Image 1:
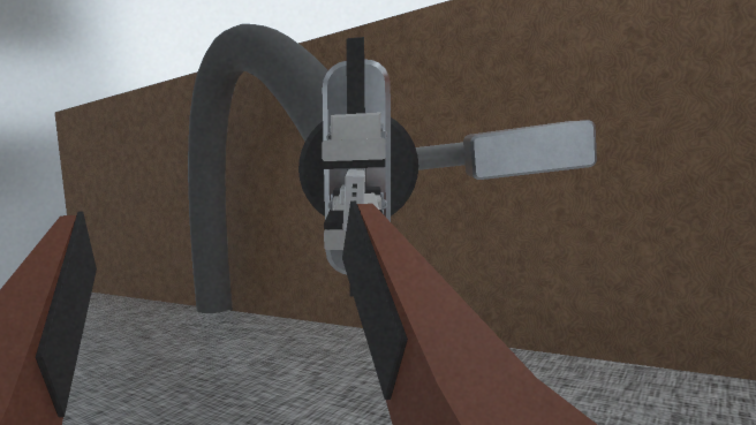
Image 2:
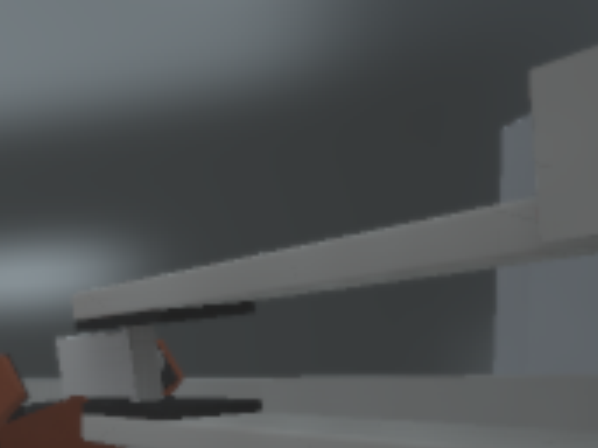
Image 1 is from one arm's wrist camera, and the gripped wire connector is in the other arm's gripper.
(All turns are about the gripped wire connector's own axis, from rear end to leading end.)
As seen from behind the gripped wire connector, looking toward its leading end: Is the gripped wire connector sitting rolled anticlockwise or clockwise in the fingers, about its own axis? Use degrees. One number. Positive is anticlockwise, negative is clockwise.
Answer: 4
